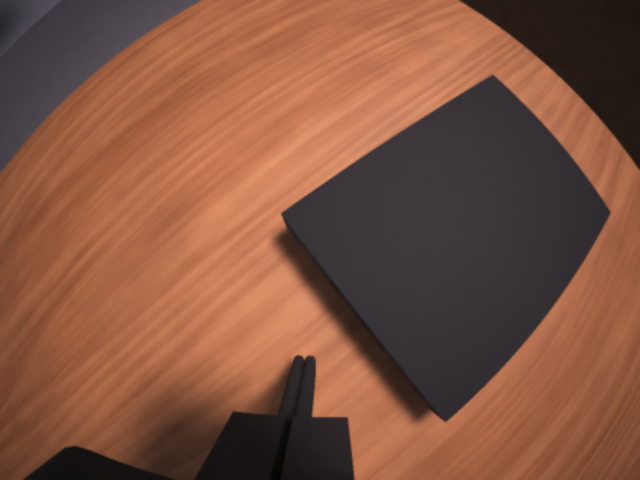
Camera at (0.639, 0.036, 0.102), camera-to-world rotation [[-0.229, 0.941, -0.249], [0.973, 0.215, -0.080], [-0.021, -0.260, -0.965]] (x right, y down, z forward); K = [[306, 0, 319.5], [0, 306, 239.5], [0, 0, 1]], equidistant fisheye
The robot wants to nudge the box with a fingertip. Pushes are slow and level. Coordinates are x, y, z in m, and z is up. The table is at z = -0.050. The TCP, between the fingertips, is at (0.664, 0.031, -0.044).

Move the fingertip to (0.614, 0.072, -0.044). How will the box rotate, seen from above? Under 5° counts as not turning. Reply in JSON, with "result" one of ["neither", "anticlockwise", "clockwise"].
{"result": "neither"}

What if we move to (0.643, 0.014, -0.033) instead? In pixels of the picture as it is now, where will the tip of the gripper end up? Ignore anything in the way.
(276, 317)

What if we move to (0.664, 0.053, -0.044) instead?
(351, 378)

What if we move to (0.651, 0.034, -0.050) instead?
(317, 342)
